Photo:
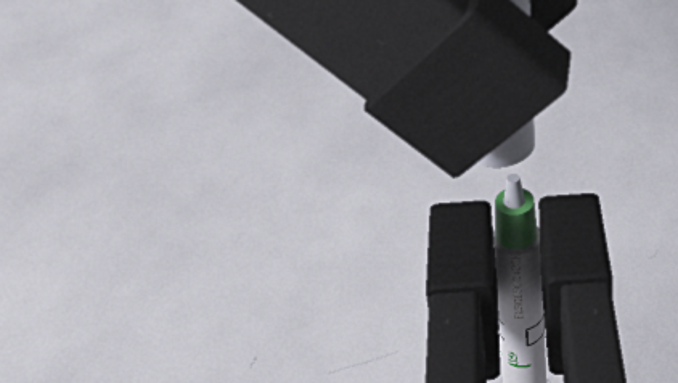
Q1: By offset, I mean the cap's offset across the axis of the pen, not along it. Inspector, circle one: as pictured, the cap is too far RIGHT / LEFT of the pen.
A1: Left
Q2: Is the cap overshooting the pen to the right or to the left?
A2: left
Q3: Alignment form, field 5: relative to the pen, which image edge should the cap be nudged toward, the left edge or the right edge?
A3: Right edge
